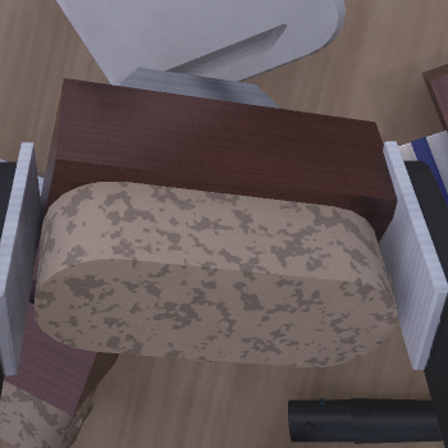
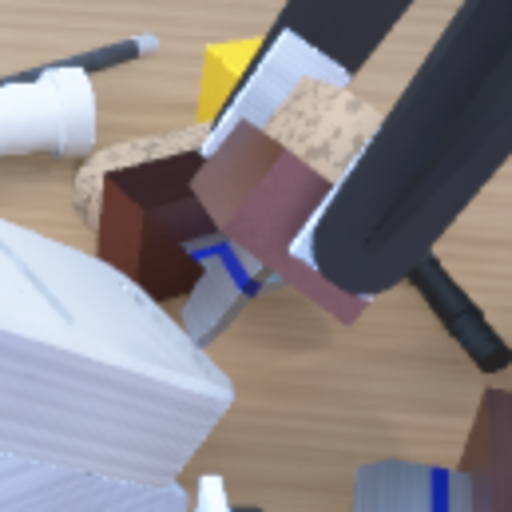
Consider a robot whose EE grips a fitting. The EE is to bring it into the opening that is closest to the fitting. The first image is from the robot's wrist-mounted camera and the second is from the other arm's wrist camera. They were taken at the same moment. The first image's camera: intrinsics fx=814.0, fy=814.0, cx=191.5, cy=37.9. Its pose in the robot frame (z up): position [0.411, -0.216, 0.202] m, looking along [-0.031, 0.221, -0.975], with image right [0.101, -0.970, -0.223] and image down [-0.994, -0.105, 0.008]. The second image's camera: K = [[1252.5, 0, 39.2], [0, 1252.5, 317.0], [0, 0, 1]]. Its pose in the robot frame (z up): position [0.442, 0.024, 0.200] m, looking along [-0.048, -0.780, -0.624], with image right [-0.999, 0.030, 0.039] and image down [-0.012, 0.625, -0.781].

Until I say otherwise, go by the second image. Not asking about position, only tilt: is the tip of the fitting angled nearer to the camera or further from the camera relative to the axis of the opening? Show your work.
If it were straight, the fitting would be seen about 78° from end-on
It's seen about 81° from end-on
Its tail end leans 81 - 78 = 3° further from the camera, so its tip points nearer to the camera
Answer: Nearer
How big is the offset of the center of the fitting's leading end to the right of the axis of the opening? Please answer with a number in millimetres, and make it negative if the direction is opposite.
4.5
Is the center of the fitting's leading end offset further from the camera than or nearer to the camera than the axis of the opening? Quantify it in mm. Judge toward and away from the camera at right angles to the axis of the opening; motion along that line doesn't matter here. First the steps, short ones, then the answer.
The second image: tip at [192, 333], opening at [168, 329]
The first image: tip at [196, 81], opening at [214, 61]
Let g be the gap along the axis, d the offset away from the second image's camera, and s the offset to the right in the second image
s ≈ 4.5 mm
In the second image it looks 2.3 mm out along the axis: 0.98 g + 0.22 d = 2.3
In the first image it looks -4.3 mm across the axis (right is positive): 0.85 d - 0.53 s = -4.3
Solving: g = 2.9 mm, d = -2.3 mm
Answer: Nearer, 2.3 mm
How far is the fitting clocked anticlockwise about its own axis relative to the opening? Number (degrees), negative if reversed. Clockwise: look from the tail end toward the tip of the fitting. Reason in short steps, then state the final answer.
Across its tip, its midline runs from [186, 328] to [198, 337]
Matched to the opening, that would run from [188, 330] to [197, 335]
So it's rolled about 38° clockwise
Answer: -38
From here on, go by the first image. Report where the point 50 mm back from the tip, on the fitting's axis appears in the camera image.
[217, 281]
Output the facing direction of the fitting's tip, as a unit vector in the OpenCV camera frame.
[-0.06, -0.61, 0.79]
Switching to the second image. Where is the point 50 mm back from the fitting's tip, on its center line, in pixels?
[346, 143]
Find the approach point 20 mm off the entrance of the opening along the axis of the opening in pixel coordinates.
[223, 254]
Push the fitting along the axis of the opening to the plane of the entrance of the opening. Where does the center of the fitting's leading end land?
[184, 343]
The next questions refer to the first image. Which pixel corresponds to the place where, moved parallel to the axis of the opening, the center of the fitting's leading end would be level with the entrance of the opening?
[195, 73]
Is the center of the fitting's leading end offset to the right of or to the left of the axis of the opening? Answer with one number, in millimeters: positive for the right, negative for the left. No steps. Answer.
-4.2
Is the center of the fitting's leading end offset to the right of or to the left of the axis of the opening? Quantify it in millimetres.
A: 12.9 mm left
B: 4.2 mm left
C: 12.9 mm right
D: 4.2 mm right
B
